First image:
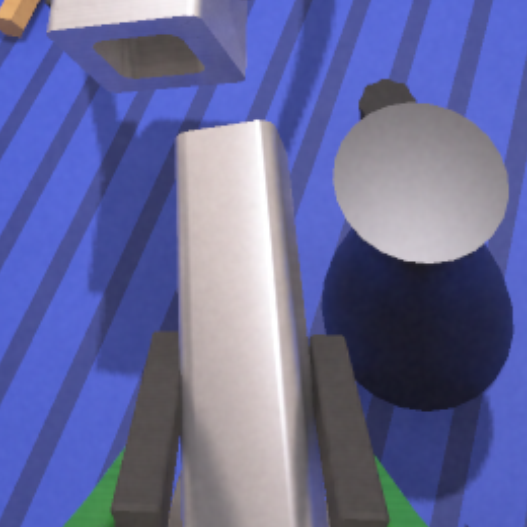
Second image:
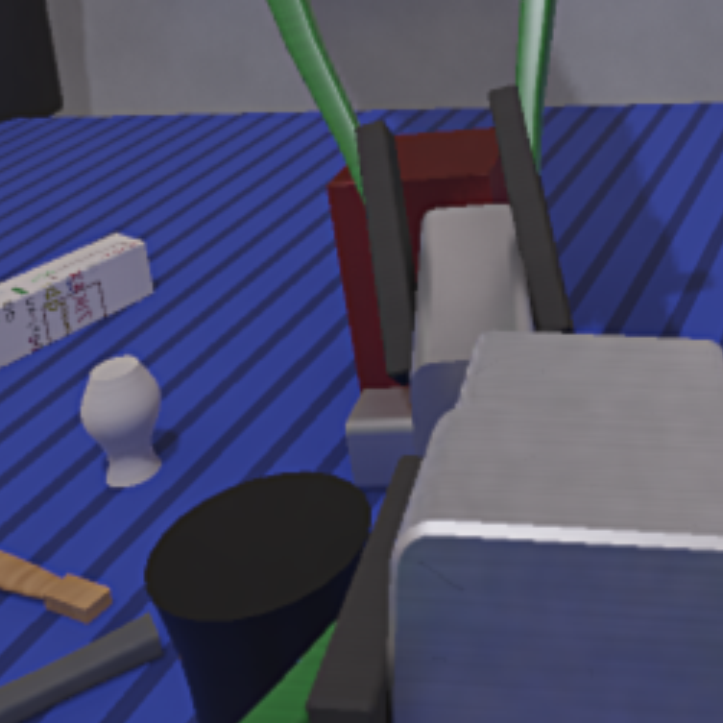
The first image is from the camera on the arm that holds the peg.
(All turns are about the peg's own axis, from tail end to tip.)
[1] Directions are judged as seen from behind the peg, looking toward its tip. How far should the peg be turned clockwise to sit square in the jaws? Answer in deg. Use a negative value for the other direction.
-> 12.1
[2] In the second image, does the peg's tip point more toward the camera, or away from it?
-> Toward
